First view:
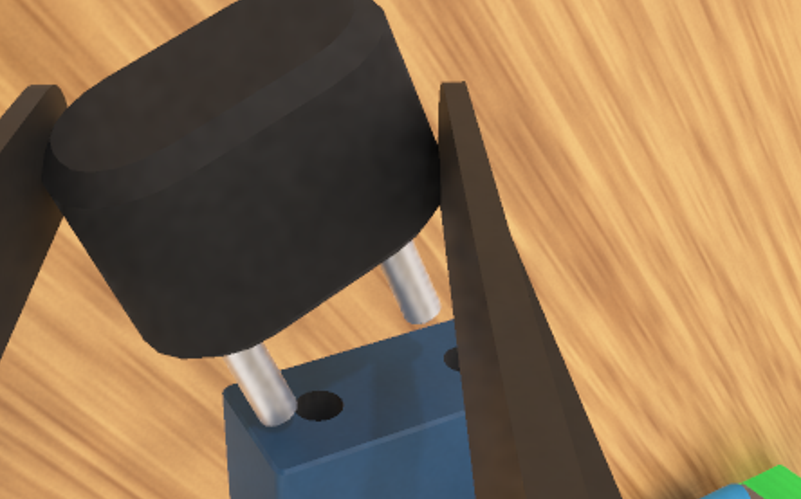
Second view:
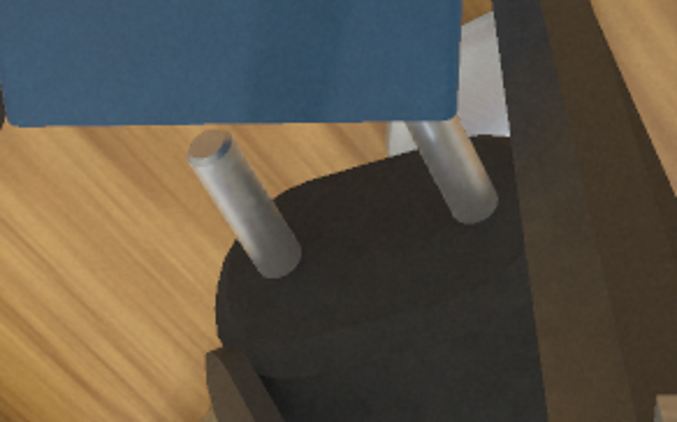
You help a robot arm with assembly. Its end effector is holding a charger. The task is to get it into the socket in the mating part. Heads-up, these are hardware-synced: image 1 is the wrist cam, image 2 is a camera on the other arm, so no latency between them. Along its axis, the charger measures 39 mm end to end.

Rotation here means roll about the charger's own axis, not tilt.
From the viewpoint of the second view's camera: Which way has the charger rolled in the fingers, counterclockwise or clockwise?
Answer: Clockwise
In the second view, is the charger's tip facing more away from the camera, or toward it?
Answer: Toward
